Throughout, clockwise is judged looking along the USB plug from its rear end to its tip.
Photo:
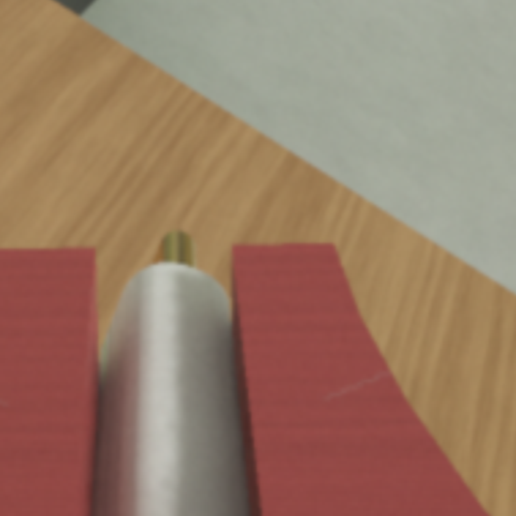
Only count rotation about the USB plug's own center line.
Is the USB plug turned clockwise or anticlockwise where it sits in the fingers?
clockwise
